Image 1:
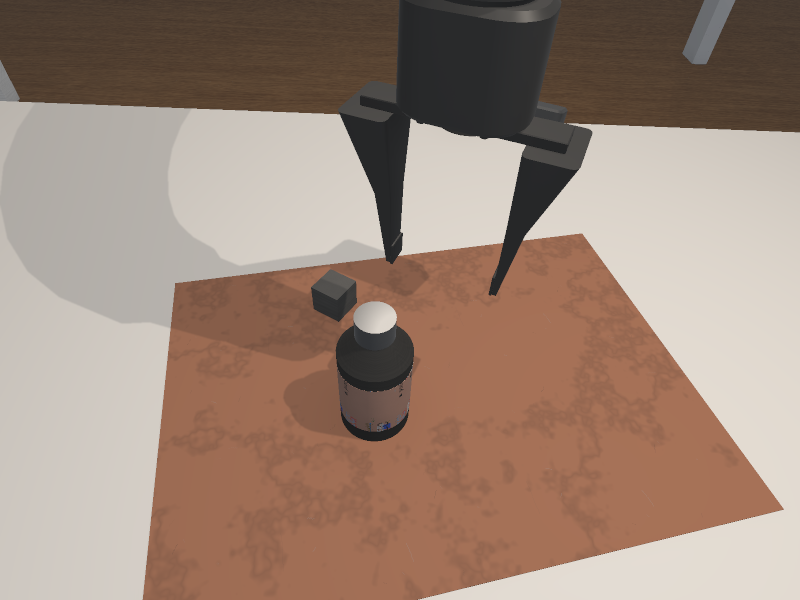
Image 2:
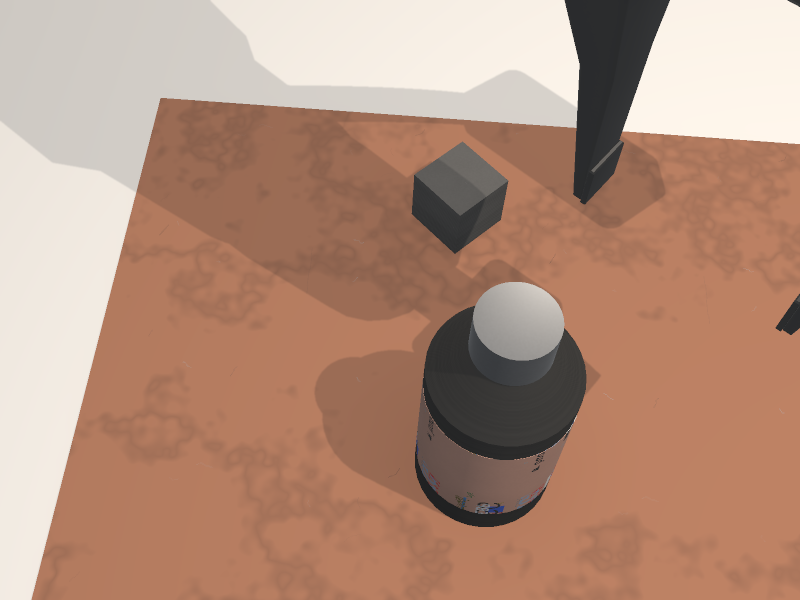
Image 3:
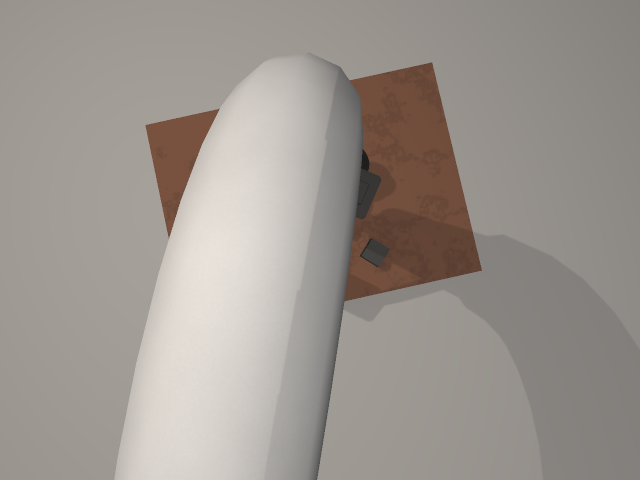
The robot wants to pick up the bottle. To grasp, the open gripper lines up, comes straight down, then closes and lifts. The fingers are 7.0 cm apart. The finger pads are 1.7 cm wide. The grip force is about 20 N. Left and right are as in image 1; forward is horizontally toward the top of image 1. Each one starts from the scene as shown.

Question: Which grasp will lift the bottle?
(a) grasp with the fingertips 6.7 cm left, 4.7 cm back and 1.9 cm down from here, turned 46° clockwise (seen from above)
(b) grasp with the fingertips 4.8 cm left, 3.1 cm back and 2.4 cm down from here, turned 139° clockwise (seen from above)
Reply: (b)

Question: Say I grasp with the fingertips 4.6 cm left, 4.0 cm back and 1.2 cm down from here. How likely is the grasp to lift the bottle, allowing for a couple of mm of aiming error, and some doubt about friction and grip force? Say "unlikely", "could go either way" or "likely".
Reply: likely

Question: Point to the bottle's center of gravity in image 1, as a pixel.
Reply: [374, 376]

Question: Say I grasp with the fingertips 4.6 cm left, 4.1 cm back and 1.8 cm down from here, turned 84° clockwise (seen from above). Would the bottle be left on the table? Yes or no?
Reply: No

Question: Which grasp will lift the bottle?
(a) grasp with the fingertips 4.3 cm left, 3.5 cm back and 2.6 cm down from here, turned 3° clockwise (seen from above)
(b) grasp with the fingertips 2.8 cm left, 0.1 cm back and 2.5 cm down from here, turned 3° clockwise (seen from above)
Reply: (a)

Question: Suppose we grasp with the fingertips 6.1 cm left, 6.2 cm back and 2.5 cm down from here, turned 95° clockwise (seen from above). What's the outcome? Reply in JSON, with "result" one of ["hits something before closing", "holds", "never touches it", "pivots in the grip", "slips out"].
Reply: {"result": "hits something before closing"}

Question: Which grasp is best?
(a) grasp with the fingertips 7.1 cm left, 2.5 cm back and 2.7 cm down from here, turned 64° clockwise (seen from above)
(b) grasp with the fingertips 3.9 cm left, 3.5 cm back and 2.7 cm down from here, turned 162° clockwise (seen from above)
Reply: (b)

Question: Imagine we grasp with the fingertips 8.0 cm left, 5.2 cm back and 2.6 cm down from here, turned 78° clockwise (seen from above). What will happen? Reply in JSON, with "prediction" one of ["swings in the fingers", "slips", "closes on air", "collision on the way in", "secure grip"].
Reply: {"prediction": "closes on air"}

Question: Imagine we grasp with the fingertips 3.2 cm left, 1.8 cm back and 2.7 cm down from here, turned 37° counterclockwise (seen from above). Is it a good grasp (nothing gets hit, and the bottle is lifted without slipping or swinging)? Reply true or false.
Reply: false

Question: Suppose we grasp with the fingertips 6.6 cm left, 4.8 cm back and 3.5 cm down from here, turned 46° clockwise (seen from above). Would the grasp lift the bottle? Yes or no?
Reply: No
